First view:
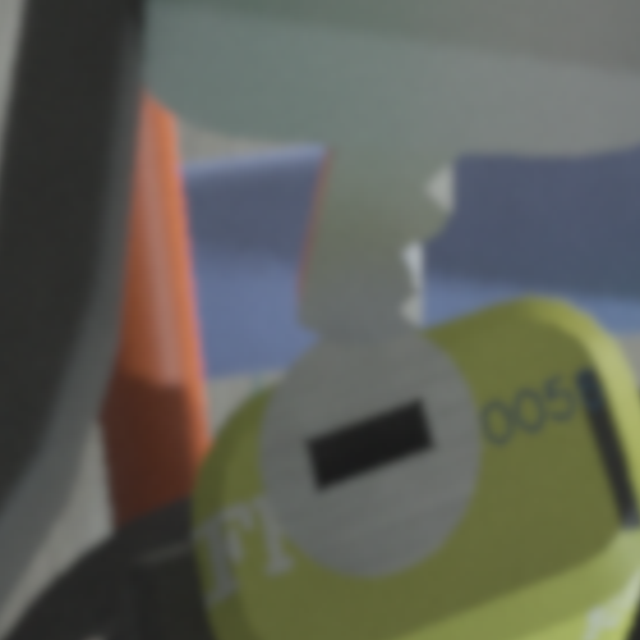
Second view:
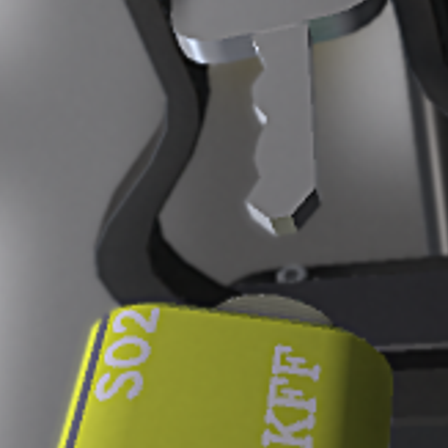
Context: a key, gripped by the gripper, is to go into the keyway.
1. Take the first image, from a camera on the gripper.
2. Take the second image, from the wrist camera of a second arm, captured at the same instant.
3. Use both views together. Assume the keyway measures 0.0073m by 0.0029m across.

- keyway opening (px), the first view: (370, 444)
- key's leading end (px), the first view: (354, 321)
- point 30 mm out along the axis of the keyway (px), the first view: (359, 277)
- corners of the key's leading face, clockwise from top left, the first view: (336, 296), (373, 297), (372, 346), (335, 344)
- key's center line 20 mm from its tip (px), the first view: (392, 179)
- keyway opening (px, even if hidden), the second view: (272, 342)
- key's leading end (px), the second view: (283, 226)
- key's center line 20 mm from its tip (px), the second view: (280, 86)
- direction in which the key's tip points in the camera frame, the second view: [-0.04, 0.66, -0.75]
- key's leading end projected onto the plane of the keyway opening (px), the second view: (270, 316)
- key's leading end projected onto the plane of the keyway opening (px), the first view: (358, 377)

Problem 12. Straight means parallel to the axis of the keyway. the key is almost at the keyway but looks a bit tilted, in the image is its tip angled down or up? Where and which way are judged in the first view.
its tip is angled down.

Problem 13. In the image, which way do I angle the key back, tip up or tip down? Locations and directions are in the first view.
Tip up

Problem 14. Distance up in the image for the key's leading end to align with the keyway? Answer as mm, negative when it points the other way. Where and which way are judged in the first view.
-3.5

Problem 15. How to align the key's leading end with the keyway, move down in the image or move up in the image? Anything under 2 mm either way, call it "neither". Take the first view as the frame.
down

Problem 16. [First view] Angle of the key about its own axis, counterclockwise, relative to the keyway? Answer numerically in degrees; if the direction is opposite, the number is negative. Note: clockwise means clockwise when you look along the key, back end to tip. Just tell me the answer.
-18

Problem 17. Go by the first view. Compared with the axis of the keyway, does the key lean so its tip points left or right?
left

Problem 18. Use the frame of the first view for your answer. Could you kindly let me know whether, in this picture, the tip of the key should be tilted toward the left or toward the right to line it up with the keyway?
The tip should be tilted toward the right.

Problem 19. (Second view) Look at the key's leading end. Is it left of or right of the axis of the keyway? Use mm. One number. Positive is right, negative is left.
-0.5

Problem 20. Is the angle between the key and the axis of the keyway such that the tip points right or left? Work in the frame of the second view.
right

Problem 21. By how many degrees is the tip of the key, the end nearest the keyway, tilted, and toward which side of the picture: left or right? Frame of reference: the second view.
7° to the right
